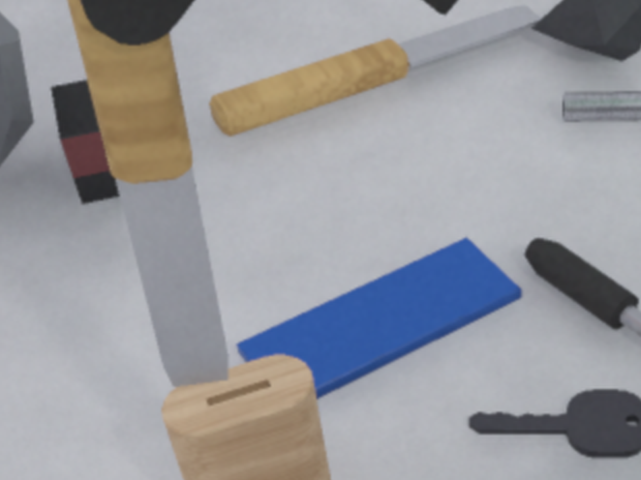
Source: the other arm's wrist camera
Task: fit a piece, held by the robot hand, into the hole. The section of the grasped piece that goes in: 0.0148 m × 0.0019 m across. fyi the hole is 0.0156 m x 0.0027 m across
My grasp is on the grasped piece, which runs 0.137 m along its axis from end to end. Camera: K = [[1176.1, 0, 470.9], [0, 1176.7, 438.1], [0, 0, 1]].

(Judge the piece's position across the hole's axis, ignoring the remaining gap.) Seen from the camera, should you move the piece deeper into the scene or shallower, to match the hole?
Deeper
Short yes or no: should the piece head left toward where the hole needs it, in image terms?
No
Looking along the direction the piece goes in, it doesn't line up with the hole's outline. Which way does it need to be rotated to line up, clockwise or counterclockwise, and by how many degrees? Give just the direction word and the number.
counterclockwise 11.6
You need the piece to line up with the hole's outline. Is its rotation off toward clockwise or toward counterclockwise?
It's off toward clockwise.
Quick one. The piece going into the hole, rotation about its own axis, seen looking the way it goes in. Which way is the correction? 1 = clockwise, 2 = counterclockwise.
2
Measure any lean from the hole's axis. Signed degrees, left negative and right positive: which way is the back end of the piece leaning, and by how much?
+2.5°
